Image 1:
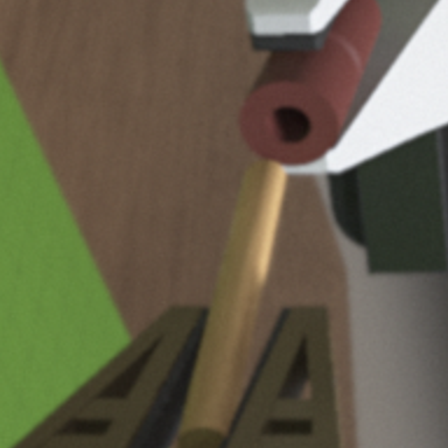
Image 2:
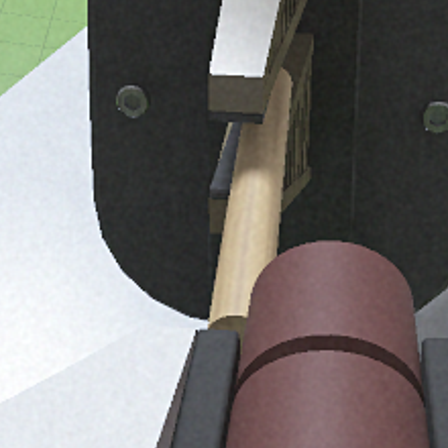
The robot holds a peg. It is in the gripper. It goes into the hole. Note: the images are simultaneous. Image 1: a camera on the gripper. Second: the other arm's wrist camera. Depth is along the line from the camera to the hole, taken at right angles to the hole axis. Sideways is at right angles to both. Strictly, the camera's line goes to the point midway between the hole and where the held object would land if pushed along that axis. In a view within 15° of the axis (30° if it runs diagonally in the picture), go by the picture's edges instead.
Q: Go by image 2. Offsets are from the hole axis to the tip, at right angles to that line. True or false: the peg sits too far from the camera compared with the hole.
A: True

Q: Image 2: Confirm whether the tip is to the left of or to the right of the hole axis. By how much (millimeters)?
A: Left, 5.6 mm

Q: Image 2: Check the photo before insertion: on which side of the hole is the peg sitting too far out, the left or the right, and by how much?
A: The left, 5.6 mm

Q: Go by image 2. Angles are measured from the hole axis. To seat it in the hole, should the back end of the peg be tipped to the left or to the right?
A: right

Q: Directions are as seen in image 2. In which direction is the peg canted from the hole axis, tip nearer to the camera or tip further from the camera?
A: Further

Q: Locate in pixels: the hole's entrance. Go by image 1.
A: (288, 124)

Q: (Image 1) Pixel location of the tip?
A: (265, 176)

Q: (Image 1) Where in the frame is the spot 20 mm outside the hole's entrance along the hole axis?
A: (230, 253)

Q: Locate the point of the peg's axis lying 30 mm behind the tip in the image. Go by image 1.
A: (214, 397)

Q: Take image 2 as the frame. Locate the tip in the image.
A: (238, 338)

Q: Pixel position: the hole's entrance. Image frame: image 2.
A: (331, 309)

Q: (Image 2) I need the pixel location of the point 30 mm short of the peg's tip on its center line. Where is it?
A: (267, 109)

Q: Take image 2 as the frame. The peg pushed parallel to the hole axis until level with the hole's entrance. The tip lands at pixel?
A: (237, 341)

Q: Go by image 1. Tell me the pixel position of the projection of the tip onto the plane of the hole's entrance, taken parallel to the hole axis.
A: (266, 174)
